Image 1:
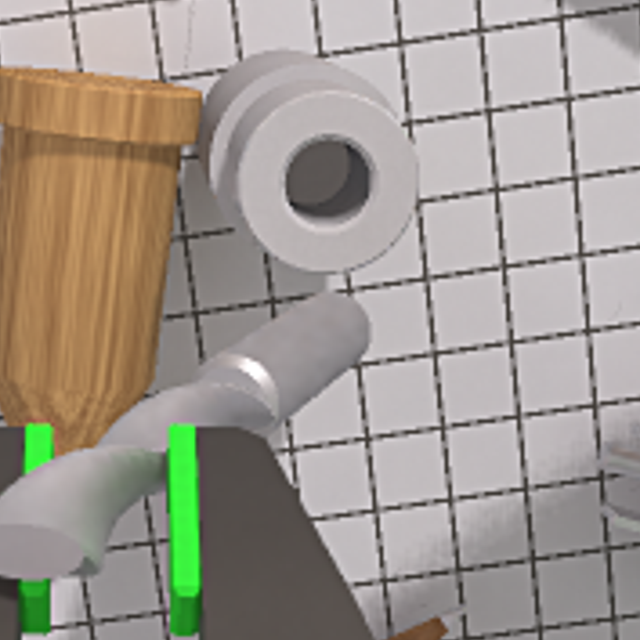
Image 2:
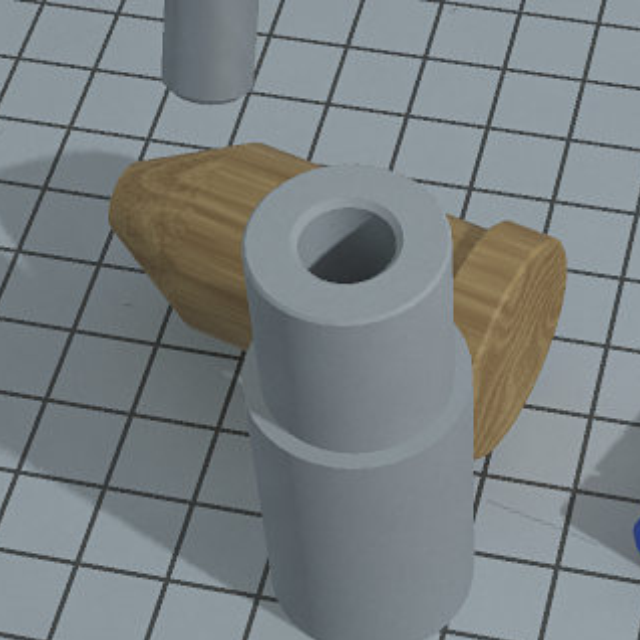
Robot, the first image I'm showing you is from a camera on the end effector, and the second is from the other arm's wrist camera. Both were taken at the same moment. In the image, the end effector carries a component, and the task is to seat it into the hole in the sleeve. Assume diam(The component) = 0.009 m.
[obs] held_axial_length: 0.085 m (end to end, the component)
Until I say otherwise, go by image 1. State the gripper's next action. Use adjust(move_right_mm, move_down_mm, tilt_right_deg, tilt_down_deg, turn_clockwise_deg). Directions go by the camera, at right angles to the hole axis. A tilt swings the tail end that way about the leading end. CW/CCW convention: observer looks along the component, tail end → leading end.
adjust(0.9, -14.2, 21, 0, 0)
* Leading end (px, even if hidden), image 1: (333,329)
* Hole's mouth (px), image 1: (328,184)
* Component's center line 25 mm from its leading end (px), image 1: (269,375)
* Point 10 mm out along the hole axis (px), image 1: (339,194)
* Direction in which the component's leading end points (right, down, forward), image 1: [0.37, -0.23, 0.90]
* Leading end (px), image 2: (206,88)
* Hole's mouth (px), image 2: (346,240)
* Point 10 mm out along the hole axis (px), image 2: (341,173)
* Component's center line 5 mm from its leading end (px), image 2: (209,40)
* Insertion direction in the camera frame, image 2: [0.03, 0.54, 0.84]
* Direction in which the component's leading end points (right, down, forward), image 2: [-0.11, 0.79, 0.61]
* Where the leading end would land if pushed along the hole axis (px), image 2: (223,197)
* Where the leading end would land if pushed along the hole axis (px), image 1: (317,304)

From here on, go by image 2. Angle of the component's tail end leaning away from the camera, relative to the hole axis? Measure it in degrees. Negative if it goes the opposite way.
19

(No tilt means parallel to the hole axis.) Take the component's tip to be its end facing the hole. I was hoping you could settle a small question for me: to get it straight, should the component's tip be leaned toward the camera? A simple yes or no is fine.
No
